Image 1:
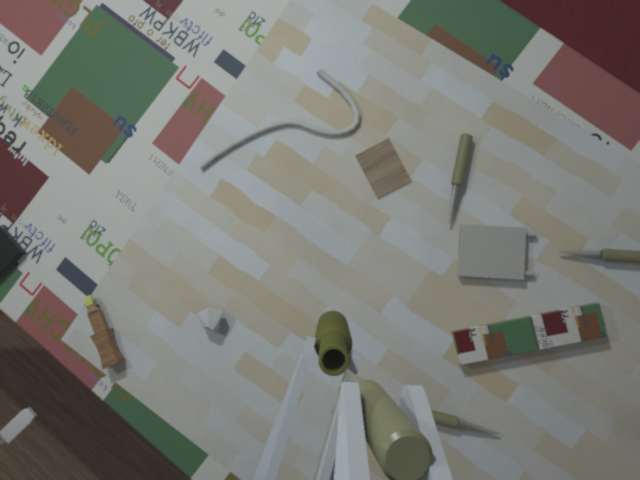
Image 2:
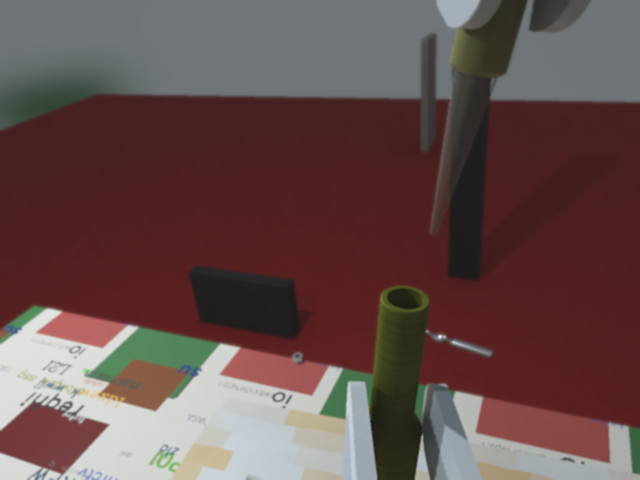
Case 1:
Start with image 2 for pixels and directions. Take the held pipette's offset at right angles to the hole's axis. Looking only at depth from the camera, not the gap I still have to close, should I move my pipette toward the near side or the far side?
Toward the near side.
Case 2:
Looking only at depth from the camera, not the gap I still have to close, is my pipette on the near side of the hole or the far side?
It's on the far side.
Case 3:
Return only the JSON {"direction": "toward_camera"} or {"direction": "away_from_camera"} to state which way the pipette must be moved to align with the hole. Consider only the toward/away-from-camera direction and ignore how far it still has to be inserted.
{"direction": "toward_camera"}
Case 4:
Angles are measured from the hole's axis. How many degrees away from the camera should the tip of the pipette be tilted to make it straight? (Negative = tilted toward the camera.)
2.5°
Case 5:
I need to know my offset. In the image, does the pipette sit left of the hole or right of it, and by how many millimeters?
Right of it, 4.3 mm
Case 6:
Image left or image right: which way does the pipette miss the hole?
Image right
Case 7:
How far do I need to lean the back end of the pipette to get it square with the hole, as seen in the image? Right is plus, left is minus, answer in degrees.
-6.3°
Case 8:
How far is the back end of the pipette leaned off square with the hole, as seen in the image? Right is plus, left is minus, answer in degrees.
6.3°
